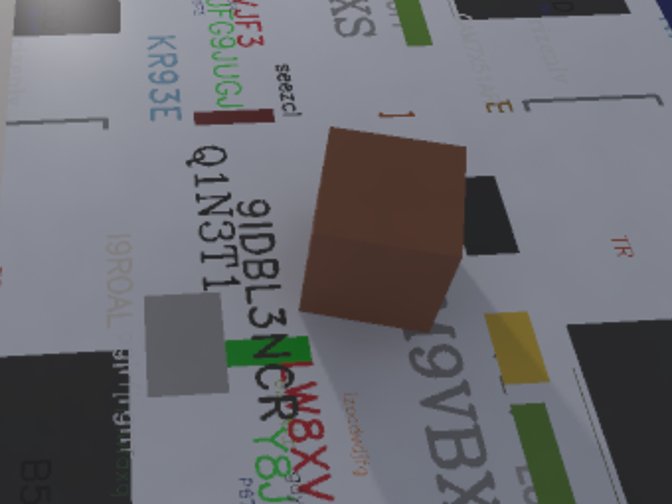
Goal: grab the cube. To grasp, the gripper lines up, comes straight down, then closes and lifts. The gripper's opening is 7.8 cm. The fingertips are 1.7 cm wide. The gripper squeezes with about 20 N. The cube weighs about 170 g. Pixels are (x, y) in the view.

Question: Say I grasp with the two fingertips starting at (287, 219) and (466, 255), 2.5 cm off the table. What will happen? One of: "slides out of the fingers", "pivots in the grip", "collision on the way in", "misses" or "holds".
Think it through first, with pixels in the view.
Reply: Way in: clear.
The fingers overlap it by 3.3 cm from their tips.
Width at the pads: 5.7 cm
Once gripped, the pads press on it head-on.
Weight: about 170 g
Center of mass: (380, 231), 0.1 cm horizontally from the middle of where it's gripped
The pads can hold that.
Answer: holds
